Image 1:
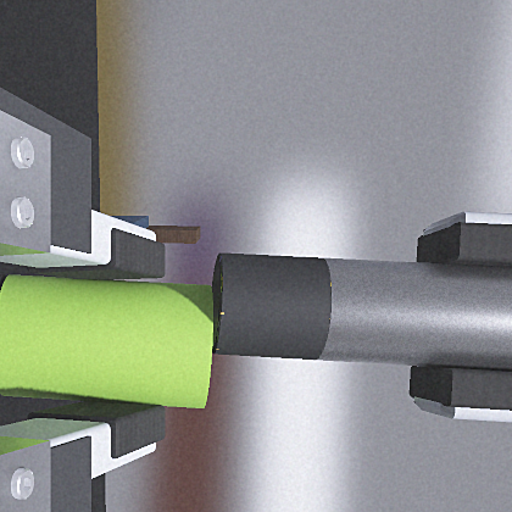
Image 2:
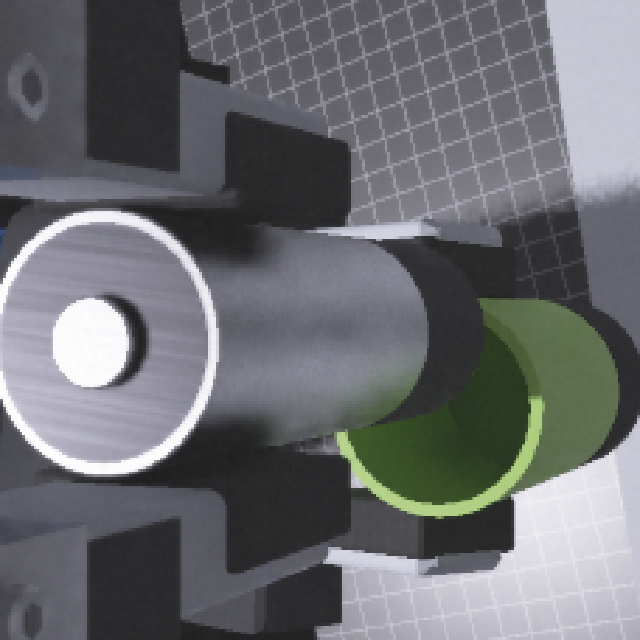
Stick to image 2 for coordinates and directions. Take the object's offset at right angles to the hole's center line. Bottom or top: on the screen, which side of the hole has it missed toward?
top
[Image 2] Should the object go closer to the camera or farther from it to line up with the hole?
Closer
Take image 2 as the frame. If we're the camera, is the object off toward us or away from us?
away from us
